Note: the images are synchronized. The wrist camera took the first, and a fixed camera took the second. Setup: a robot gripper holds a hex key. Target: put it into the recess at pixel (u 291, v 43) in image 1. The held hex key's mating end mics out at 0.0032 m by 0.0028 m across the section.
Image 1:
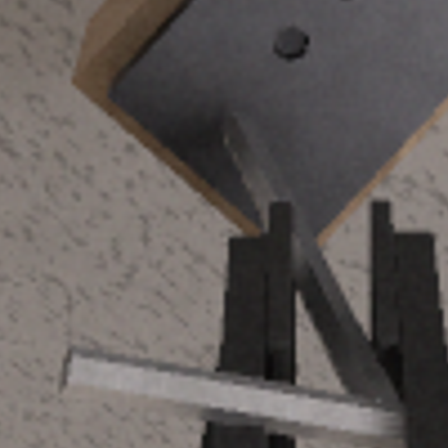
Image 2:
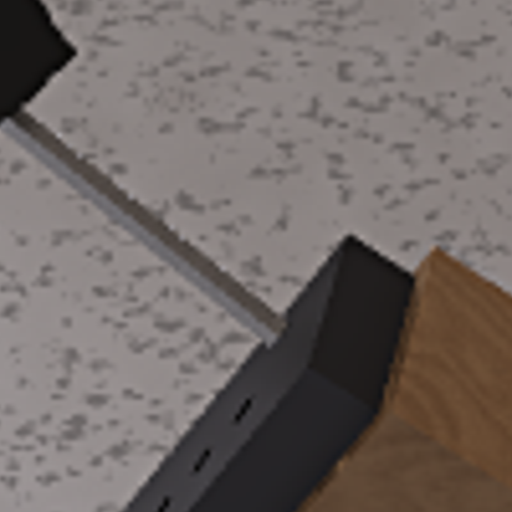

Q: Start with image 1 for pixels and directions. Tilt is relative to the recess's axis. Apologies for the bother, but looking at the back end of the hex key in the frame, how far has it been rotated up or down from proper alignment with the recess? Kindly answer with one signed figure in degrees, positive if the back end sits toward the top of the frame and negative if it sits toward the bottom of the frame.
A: -7°
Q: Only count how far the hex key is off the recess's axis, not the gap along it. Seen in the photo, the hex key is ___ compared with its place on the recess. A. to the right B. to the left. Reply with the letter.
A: B
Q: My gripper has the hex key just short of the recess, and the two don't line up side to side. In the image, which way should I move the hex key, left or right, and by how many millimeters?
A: Right, 4.9 mm
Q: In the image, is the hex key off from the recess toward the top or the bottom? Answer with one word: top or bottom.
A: bottom
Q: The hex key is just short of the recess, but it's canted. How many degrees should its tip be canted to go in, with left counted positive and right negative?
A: -8°
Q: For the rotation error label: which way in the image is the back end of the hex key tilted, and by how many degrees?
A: Right, 8°
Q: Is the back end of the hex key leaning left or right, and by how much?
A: Right, 8°
